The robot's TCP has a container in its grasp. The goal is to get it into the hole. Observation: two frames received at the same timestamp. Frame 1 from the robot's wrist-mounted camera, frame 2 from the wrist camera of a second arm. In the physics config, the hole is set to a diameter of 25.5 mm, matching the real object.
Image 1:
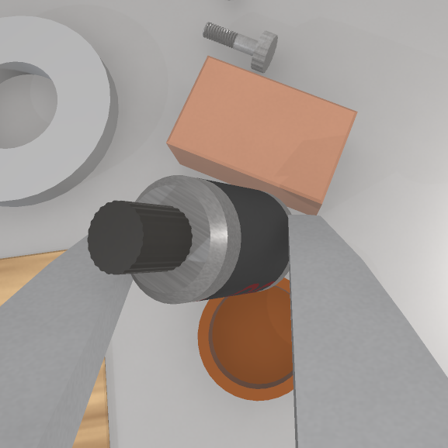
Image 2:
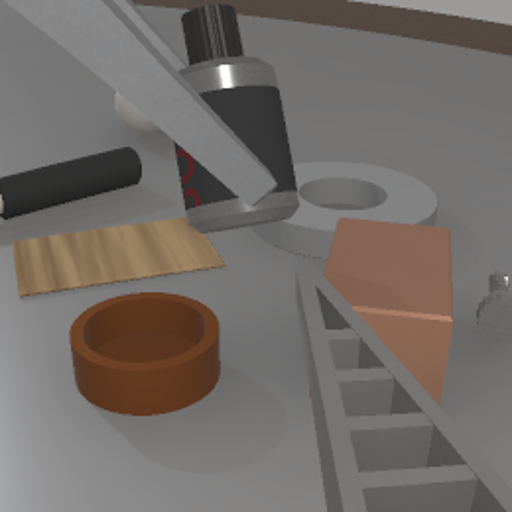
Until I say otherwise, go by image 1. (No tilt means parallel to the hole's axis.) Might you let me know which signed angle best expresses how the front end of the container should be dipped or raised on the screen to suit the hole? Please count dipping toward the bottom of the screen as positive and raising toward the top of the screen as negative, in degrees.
+5°
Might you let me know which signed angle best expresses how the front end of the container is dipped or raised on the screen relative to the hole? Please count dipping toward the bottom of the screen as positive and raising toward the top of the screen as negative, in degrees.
-5°
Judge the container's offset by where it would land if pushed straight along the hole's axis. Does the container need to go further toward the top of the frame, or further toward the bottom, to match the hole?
Further toward the bottom
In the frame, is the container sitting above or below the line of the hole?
Above
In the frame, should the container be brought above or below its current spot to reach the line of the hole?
Below
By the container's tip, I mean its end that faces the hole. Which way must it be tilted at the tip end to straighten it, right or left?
left
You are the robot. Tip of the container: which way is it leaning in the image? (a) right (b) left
a
